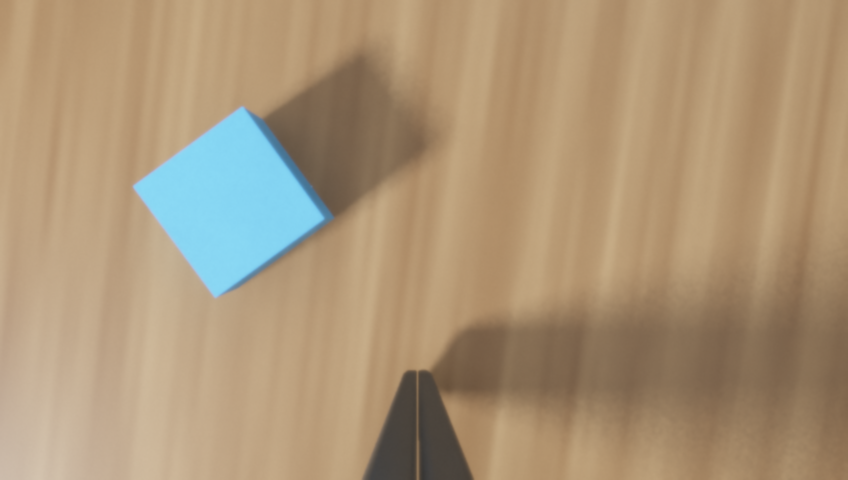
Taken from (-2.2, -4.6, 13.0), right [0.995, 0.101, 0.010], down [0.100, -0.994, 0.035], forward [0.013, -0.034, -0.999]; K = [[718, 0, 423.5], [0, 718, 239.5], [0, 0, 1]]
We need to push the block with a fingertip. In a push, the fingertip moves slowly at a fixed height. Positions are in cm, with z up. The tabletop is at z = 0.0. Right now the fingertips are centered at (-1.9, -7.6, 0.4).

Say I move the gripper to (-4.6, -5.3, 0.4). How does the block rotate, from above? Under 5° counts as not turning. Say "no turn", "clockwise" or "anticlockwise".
no turn
